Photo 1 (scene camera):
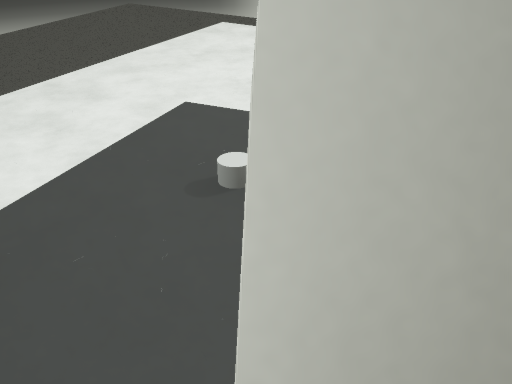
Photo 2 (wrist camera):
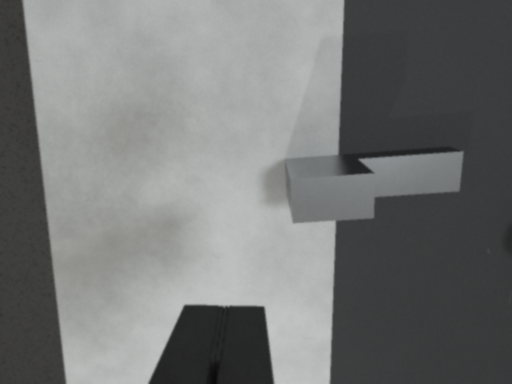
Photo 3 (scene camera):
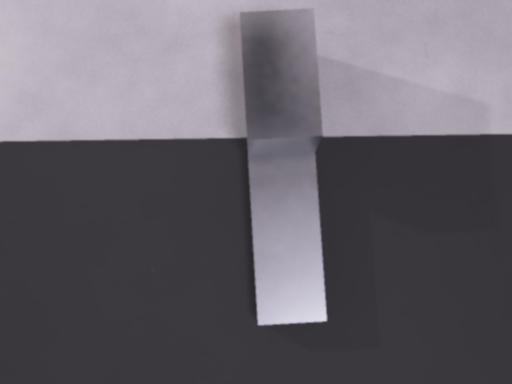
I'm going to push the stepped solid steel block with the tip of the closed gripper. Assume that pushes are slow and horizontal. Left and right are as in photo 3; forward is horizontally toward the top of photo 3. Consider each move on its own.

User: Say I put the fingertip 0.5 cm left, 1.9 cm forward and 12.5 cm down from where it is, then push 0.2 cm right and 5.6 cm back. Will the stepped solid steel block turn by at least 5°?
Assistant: No.

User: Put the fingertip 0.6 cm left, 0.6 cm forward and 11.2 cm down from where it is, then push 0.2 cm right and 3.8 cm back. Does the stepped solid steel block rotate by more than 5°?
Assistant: No.

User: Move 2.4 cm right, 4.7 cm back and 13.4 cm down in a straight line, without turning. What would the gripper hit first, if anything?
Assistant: The stepped solid steel block

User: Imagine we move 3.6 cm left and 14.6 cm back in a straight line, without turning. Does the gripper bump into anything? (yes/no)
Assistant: no
